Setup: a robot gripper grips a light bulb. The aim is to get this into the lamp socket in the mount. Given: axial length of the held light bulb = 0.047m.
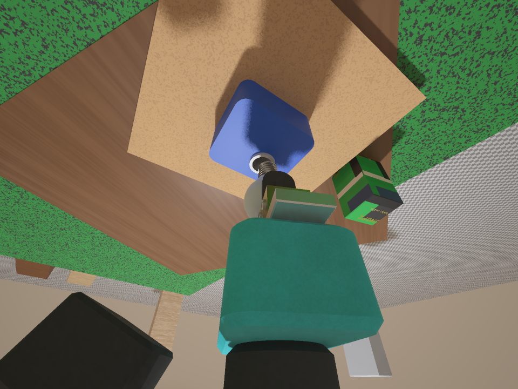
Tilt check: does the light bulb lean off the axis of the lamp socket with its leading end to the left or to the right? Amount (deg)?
0°
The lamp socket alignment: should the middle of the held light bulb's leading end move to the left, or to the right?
Left
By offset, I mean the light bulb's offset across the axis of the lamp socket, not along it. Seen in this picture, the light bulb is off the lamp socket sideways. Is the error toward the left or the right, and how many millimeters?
Toward the right, 4.0 mm
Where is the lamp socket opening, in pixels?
[262, 164]
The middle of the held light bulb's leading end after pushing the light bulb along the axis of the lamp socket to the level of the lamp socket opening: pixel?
[267, 165]
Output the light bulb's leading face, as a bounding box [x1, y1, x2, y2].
[258, 160, 277, 174]
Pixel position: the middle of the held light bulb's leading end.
[267, 167]
